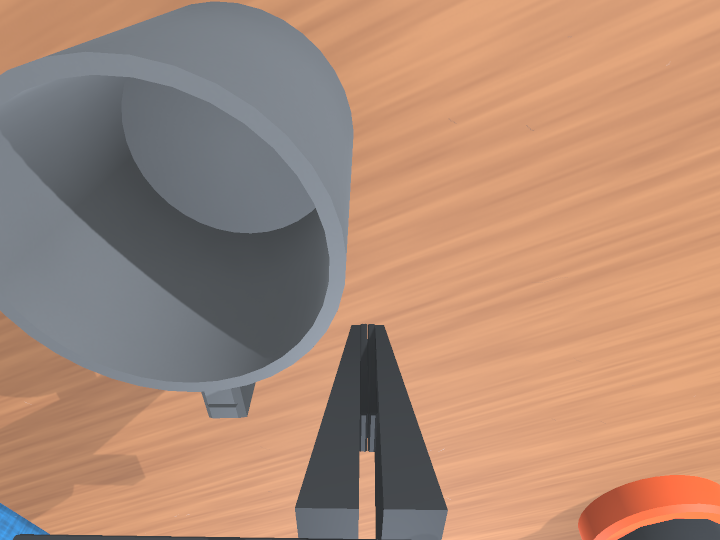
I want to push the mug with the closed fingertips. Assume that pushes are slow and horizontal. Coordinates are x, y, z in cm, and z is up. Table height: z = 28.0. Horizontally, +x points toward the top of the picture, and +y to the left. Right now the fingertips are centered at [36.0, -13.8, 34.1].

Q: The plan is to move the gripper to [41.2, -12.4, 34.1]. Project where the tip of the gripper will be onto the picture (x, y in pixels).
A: [309, 172]

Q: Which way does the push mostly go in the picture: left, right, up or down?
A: up

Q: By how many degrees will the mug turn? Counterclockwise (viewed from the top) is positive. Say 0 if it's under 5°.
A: 29
